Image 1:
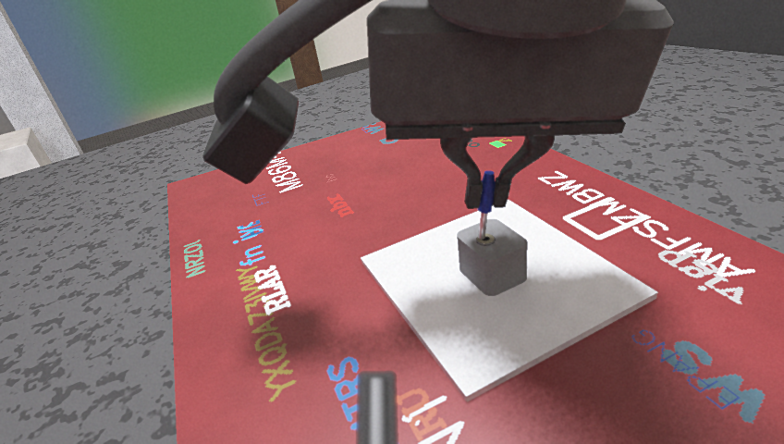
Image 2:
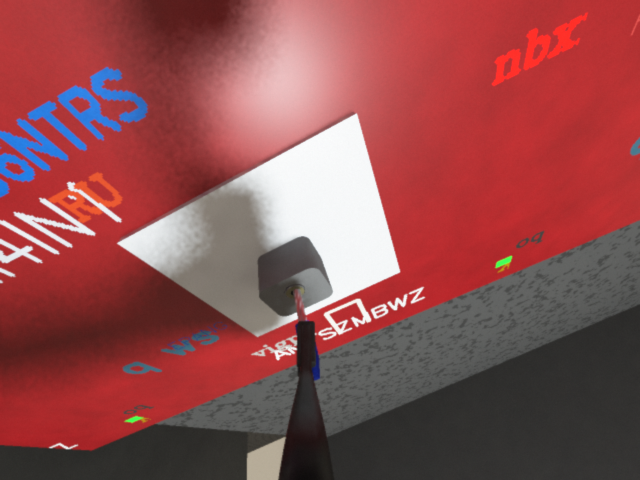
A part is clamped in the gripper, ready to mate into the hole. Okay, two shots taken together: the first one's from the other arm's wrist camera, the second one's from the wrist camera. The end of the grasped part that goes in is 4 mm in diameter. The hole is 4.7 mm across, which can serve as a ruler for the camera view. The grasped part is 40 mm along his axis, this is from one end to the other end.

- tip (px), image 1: (481, 237)
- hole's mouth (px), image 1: (485, 238)
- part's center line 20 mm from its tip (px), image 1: (485, 206)
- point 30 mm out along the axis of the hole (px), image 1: (483, 191)
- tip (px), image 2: (296, 290)
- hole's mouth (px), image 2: (295, 292)
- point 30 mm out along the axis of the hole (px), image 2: (306, 350)
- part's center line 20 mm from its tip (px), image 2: (304, 328)
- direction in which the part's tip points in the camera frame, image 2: [-0.22, -0.71, 0.66]
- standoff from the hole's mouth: 0 mm
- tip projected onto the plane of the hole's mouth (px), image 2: (296, 289)
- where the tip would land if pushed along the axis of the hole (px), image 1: (481, 238)
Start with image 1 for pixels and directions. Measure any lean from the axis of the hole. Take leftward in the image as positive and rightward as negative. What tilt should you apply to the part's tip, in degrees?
-7.6°
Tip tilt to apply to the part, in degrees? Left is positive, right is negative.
-7.6°
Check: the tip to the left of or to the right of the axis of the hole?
left
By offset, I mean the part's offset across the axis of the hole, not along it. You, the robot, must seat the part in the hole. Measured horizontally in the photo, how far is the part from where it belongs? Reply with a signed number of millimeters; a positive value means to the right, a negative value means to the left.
-2 mm
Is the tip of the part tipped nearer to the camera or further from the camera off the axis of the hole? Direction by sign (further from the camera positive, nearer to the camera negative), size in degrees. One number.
-1.8
